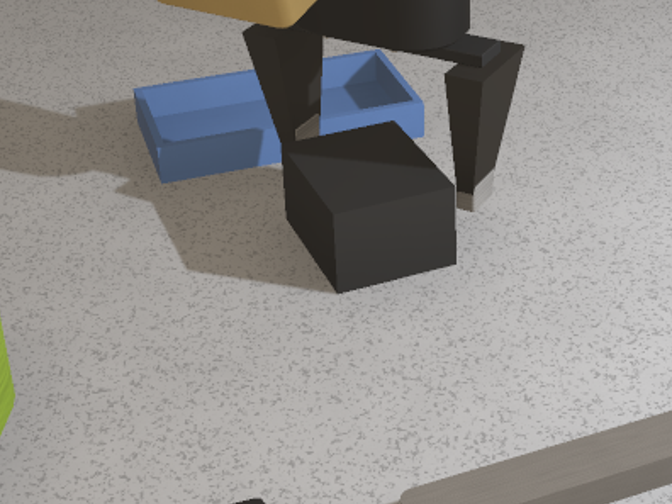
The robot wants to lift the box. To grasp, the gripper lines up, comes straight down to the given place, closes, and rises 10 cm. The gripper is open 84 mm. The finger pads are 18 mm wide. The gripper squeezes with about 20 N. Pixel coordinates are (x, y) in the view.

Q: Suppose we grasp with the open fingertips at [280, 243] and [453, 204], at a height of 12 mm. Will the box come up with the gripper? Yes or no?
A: Yes
